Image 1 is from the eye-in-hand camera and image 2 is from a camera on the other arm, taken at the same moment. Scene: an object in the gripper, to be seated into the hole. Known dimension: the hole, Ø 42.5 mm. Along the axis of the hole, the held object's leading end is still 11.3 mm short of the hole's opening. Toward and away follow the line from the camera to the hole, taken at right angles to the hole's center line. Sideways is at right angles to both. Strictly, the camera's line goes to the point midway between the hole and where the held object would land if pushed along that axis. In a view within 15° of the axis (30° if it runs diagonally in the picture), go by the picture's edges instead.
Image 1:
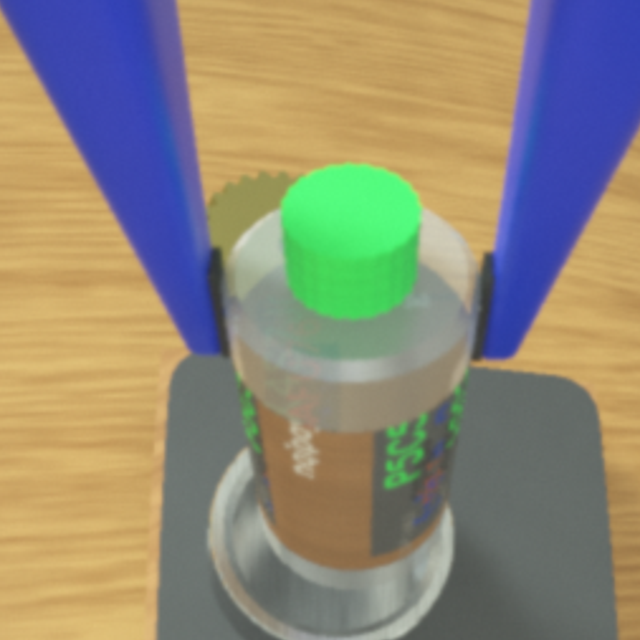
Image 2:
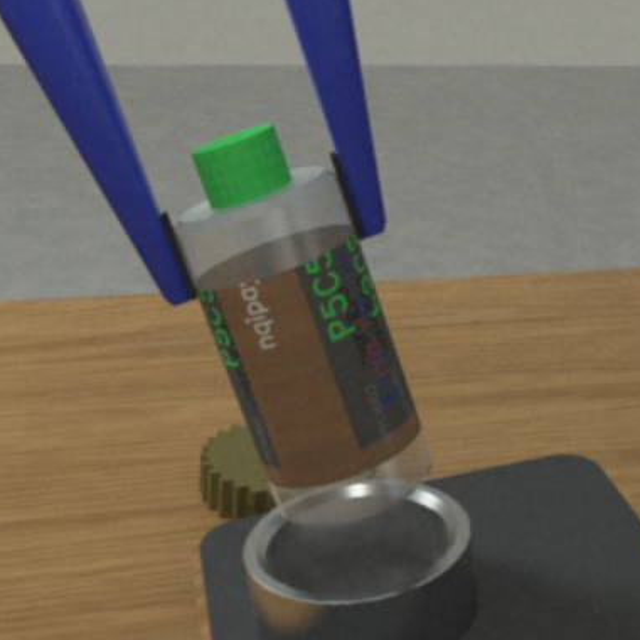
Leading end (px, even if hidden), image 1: (353, 510)
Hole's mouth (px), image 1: (334, 529)
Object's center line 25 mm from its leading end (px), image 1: (352, 443)
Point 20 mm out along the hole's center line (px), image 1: (350, 495)
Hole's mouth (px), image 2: (356, 535)
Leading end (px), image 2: (358, 490)
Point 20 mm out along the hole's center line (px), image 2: (344, 458)
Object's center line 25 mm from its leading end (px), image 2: (322, 390)
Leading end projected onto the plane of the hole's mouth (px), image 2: (364, 533)
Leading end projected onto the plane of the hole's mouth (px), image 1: (344, 529)

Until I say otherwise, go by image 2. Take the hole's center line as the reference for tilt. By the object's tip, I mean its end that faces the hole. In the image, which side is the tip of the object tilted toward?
Right

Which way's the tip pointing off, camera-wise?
Toward the camera.

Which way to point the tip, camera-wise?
Away from the camera.

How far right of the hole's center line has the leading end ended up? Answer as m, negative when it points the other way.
0.0020

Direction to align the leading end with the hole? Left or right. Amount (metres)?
Left, 0.0020 m
